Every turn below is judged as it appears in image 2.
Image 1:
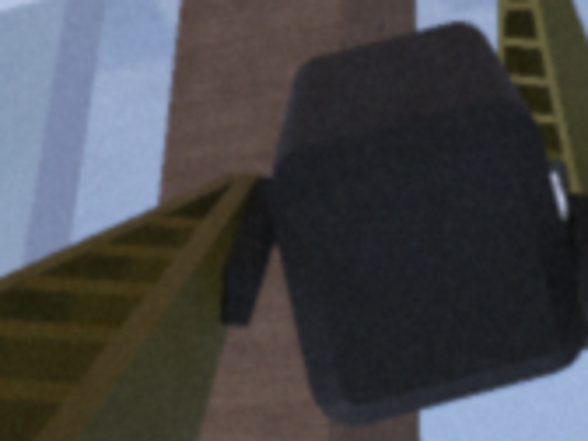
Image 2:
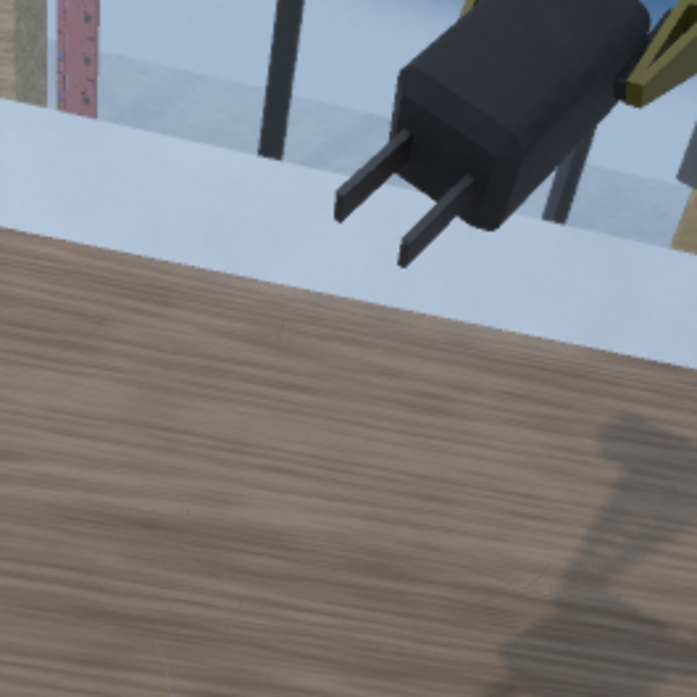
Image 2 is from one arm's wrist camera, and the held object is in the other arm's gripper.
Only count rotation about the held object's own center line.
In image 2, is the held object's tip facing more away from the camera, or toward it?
toward
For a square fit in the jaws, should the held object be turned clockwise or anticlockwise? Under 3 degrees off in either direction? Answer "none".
anticlockwise
